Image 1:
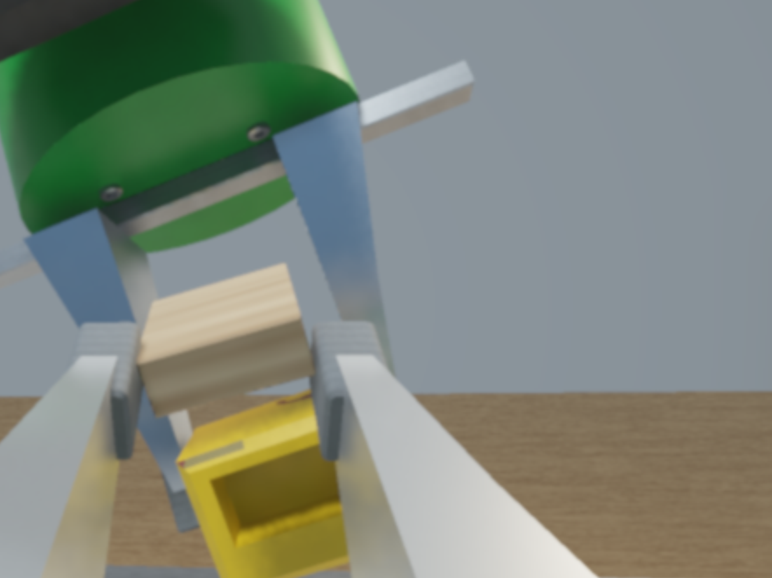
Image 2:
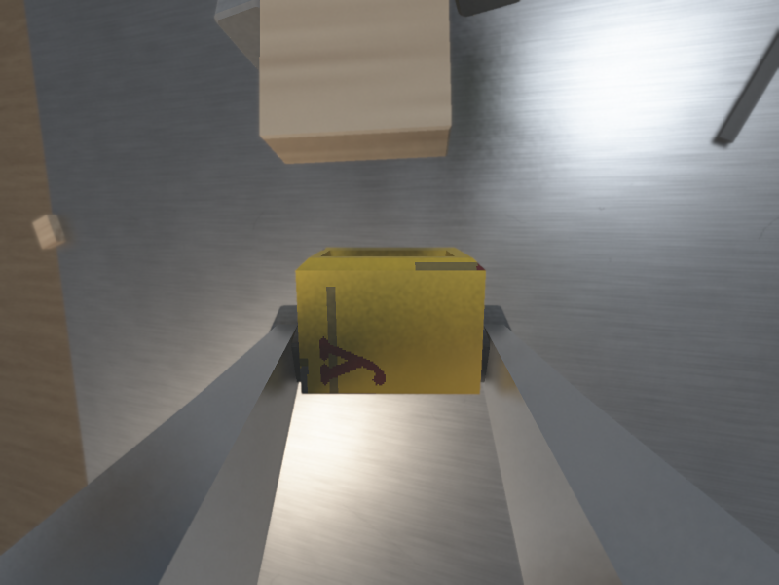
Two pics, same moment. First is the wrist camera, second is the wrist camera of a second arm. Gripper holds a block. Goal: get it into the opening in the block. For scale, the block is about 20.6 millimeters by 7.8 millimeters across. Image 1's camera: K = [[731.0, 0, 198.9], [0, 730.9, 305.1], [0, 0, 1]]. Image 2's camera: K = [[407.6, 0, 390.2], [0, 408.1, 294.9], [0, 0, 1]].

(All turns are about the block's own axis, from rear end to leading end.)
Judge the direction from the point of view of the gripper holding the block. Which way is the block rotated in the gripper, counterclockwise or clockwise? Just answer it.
counterclockwise

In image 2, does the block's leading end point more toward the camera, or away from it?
toward

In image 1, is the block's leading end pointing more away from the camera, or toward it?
away
